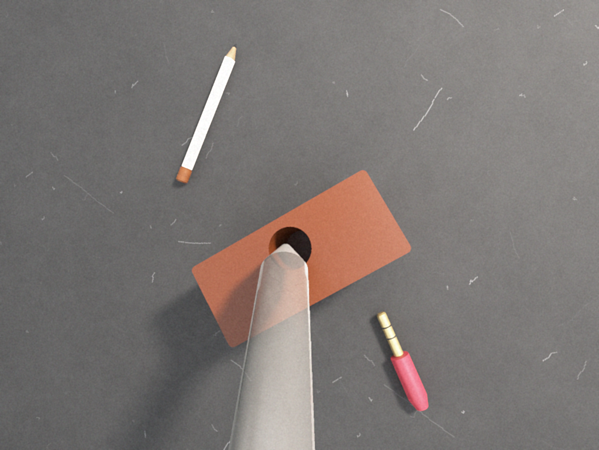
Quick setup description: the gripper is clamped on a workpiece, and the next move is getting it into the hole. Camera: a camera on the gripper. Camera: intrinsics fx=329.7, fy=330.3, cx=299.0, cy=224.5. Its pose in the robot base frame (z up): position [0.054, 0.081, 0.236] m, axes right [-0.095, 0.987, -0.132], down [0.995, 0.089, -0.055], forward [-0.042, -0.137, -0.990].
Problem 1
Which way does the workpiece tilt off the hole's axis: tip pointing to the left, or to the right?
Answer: left

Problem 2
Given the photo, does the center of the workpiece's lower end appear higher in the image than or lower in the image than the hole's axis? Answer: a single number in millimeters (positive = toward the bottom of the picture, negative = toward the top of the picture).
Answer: 0.0

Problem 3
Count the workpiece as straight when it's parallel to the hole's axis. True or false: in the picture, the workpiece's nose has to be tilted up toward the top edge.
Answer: False

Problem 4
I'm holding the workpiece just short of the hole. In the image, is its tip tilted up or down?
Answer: Up

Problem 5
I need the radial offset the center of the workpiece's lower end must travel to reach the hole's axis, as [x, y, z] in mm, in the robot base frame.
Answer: [-0.2, 1.7, 0.0]

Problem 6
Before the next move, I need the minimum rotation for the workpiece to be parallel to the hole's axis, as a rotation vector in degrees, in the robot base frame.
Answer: [10, -31, 0]

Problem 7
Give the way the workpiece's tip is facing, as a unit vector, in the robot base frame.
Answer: [-0.51, -0.16, -0.84]

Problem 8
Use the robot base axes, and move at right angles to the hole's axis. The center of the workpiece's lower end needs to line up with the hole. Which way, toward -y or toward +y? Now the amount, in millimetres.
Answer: 1.7 mm +y

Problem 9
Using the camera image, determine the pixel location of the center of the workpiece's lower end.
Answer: (285, 248)

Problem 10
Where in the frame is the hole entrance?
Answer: (289, 248)

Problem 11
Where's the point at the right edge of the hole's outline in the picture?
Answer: (311, 248)

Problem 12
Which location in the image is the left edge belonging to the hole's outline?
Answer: (268, 248)

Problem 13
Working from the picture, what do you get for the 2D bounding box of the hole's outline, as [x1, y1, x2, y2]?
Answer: [268, 226, 311, 270]

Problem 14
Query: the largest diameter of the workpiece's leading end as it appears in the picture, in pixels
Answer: 11

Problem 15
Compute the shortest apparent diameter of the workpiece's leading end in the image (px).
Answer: 9

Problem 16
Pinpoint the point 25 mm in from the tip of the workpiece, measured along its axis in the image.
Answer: (283, 278)

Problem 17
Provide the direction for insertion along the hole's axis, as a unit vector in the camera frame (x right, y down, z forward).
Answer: [0.13, 0.05, 0.99]

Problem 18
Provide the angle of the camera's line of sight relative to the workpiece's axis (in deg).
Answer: 32.6

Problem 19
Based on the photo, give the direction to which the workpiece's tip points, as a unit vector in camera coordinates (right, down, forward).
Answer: [0.00, -0.48, 0.88]

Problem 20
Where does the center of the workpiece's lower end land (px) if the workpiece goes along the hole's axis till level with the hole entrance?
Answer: (286, 248)

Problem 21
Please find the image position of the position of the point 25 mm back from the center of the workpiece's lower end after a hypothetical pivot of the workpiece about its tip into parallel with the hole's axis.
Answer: (275, 249)
